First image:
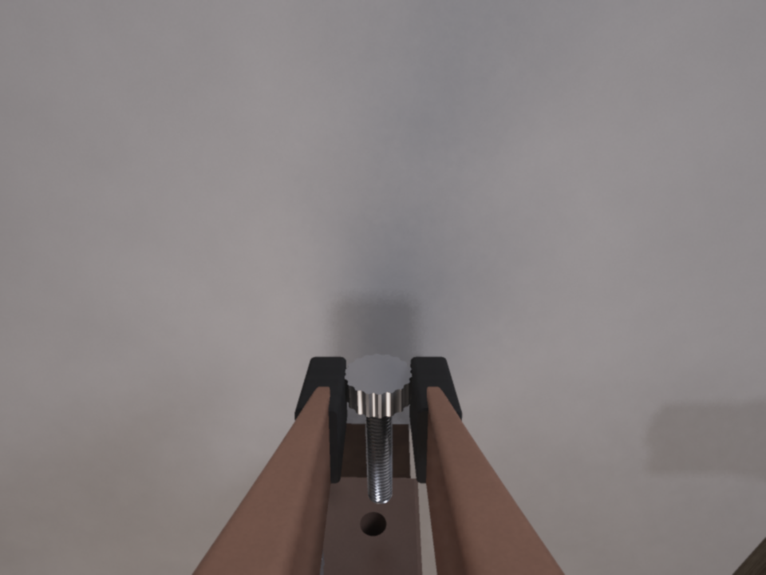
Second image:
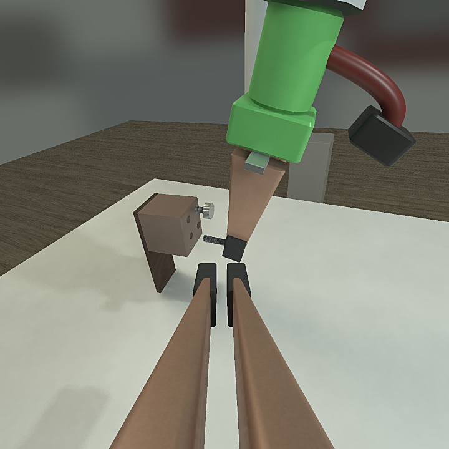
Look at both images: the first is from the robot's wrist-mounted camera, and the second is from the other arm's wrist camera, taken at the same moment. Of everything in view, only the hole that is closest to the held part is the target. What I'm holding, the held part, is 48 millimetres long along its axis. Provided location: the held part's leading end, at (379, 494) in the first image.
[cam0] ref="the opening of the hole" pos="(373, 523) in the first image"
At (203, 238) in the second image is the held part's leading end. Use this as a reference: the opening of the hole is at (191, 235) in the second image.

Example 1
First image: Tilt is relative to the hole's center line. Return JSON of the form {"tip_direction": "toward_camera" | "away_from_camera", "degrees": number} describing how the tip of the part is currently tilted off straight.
{"tip_direction": "toward_camera", "degrees": 5}
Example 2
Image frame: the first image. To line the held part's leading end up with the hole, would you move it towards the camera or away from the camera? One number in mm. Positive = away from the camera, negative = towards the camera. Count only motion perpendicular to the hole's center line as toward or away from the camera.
+1.2
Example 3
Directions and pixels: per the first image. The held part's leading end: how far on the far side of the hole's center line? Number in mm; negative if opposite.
-1.2
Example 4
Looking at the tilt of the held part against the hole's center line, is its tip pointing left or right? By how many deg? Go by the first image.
0 degrees
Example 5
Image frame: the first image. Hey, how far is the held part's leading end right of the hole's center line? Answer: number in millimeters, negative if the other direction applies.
+2.3
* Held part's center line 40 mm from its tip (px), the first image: (378, 394)
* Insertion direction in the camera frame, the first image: [0.01, 0.85, 0.53]
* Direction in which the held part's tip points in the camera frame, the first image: [0.01, 0.89, 0.45]
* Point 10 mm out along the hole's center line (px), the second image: (199, 236)
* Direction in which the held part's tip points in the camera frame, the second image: [-0.95, -0.19, 0.23]
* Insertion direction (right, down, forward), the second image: [-0.95, -0.12, 0.29]
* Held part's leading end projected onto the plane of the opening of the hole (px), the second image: (190, 236)
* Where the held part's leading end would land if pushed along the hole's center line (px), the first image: (380, 527)
